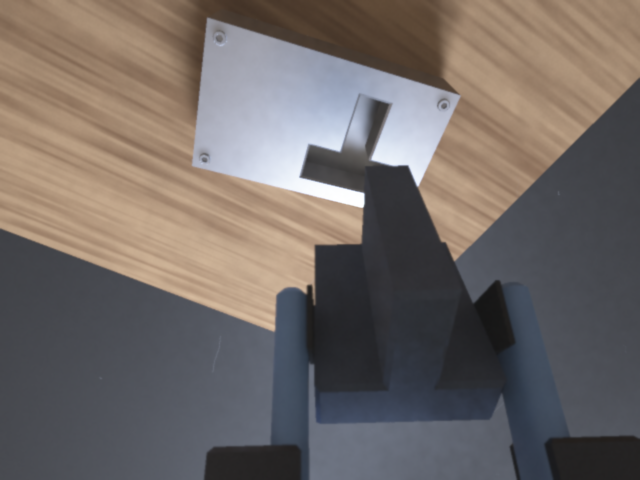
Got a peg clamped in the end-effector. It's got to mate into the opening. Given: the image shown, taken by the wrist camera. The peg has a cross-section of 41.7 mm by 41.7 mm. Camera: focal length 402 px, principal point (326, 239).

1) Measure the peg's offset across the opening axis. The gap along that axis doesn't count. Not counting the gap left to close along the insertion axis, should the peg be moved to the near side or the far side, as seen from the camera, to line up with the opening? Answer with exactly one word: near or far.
far
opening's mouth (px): (358, 146)
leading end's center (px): (381, 225)
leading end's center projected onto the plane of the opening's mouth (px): (361, 141)
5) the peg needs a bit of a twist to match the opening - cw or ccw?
cw
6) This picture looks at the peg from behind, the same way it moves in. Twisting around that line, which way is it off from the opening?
Counterclockwise.
